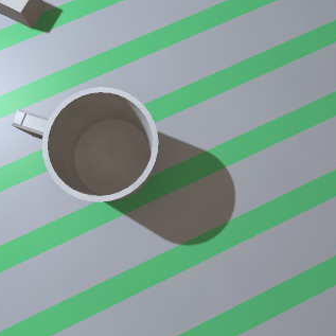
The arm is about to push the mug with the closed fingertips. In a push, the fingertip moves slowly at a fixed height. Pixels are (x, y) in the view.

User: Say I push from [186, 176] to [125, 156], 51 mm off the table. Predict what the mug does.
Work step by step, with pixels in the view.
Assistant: In the view, it goes mostly left.
The center of mass is at [100, 149]. Projected to the push's height, it's at [97, 145].
The push's line passes through the center of mass.
Pushing left, through the center of mass, slides it with almost no turn.
Answer: It slides along with almost no turn.
